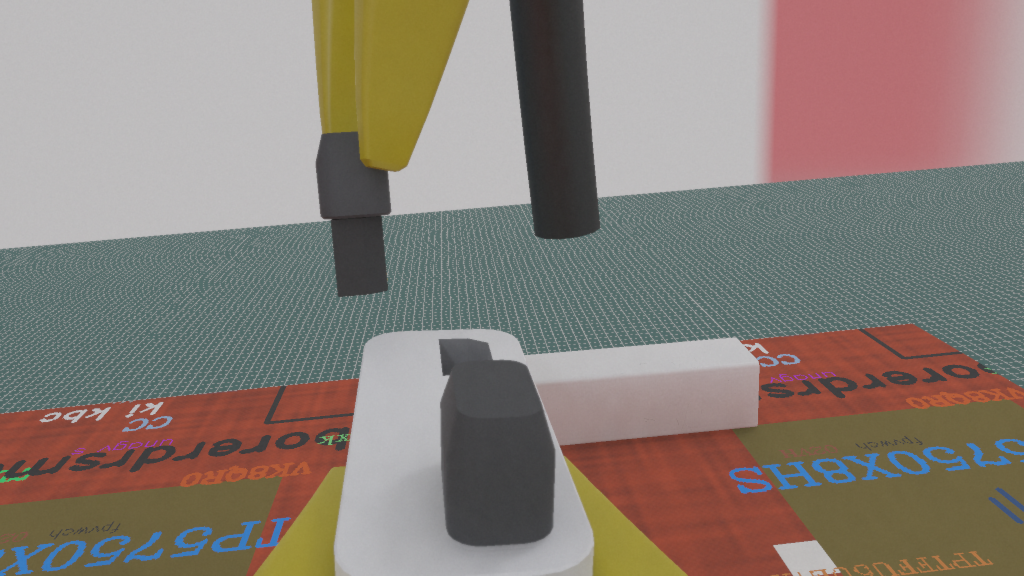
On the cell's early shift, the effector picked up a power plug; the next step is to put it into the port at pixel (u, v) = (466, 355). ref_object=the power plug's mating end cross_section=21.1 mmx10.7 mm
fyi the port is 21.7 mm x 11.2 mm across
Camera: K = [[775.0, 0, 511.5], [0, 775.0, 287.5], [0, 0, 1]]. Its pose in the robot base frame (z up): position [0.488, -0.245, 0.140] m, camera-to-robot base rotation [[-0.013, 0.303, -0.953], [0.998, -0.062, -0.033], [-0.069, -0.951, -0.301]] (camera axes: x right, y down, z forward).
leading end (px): (364, 288)
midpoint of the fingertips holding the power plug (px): (362, 171)
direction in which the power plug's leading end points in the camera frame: [0.06, 0.99, 0.15]
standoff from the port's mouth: 11.9 mm
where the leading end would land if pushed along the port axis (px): (366, 337)
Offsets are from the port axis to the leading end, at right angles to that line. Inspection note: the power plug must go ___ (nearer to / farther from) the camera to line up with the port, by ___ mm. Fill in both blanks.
Nearer to, 13.2 mm
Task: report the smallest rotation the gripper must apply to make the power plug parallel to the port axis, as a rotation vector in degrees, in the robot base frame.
[-4, 8, -1]
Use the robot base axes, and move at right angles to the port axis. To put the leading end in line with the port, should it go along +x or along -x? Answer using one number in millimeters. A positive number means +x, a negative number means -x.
+10.0
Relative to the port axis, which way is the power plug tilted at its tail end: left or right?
left
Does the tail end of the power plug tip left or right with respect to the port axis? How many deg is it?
left, 3.3°
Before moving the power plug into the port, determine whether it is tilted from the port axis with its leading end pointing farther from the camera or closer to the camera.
closer
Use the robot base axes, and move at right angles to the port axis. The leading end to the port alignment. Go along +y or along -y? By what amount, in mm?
+y, 23.8 mm
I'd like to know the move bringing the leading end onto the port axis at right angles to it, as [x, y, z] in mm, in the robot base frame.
[10.0, 23.8, -1.8]
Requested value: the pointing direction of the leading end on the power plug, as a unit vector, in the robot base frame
[0.16, 0.00, -0.99]
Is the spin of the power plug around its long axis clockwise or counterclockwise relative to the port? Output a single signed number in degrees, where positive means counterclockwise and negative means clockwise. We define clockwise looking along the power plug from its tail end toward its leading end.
+2.6
